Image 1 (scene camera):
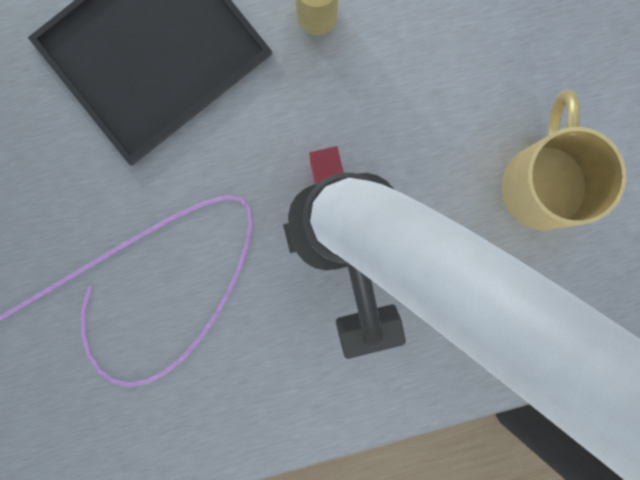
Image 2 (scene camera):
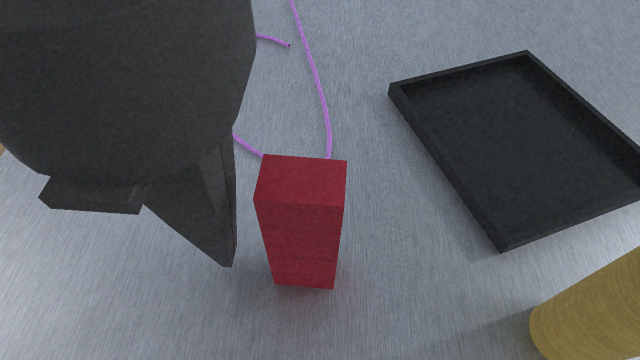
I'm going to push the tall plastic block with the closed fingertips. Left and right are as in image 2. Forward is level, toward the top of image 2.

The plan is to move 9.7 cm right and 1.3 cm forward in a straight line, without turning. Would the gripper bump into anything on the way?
Yes.
